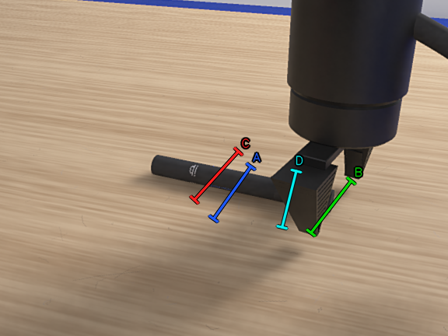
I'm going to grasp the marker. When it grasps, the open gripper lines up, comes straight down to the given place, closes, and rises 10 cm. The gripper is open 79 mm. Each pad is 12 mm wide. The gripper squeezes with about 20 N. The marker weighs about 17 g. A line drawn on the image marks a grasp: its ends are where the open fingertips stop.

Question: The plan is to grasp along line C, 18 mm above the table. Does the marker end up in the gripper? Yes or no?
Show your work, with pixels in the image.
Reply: Open fingertips: (194, 199) and (238, 151)
Way in: clear.
Between the pads: nothing. They close 2 mm short of it.
Answer: No
